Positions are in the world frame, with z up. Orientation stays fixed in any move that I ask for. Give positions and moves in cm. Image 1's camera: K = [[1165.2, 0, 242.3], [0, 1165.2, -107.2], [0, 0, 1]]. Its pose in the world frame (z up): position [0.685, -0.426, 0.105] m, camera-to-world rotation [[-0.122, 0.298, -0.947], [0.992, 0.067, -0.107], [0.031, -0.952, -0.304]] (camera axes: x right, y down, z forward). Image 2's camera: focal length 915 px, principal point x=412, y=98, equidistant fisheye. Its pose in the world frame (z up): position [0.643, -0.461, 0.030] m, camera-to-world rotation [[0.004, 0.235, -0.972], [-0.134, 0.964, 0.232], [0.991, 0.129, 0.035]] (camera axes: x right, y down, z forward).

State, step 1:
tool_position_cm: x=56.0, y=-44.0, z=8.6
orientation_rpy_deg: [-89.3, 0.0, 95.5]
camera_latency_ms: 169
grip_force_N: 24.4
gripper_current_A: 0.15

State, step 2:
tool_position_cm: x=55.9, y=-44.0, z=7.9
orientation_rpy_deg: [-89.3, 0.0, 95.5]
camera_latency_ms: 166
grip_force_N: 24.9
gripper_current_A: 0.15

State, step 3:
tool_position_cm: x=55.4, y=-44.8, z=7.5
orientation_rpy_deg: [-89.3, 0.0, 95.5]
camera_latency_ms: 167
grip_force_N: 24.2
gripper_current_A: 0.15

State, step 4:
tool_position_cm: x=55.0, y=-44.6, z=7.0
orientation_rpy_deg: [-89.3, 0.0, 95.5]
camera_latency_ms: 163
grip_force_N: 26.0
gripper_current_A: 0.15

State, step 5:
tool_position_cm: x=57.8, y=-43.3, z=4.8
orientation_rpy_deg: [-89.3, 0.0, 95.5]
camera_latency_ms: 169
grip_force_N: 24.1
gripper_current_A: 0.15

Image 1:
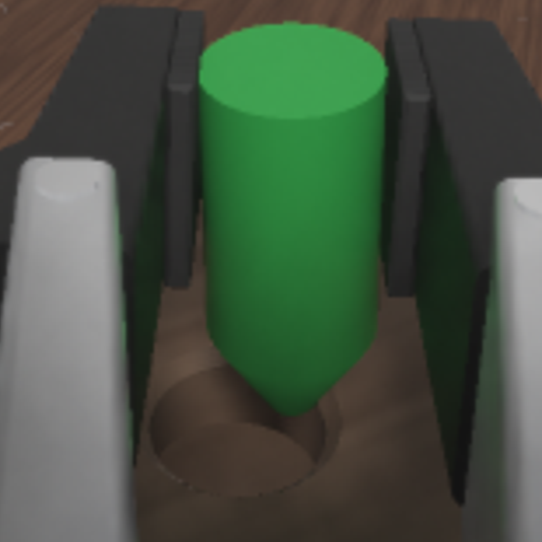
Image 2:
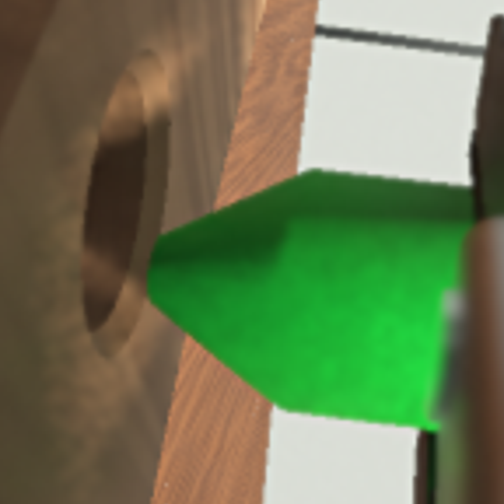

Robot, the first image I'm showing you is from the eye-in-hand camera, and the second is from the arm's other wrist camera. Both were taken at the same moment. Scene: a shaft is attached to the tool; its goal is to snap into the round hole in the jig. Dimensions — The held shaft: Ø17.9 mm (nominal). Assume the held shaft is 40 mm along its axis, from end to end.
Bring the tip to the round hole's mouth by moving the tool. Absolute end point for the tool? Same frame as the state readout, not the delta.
x=57.9, y=-43.9, z=4.6
